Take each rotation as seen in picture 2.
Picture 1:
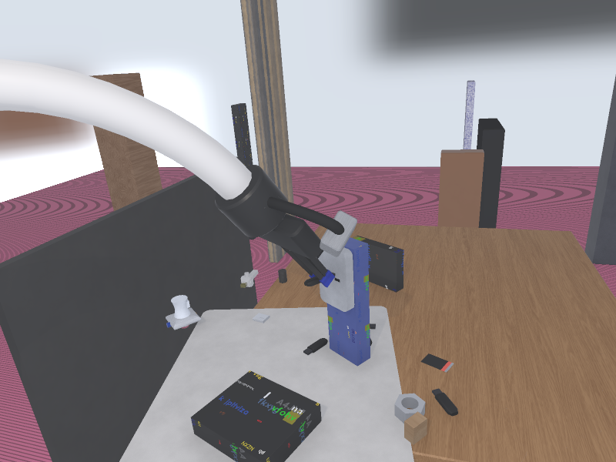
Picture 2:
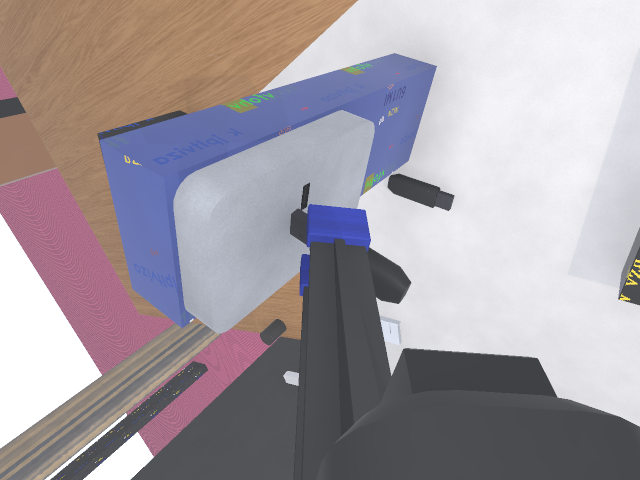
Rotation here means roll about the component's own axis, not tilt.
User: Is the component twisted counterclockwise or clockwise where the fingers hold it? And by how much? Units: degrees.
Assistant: counterclockwise, 10°
